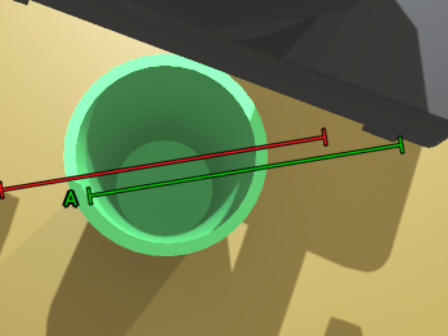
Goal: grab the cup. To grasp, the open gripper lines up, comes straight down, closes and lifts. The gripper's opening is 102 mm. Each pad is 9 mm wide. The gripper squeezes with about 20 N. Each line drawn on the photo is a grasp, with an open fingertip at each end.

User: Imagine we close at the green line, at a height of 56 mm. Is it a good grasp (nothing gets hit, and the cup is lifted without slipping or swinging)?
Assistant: No
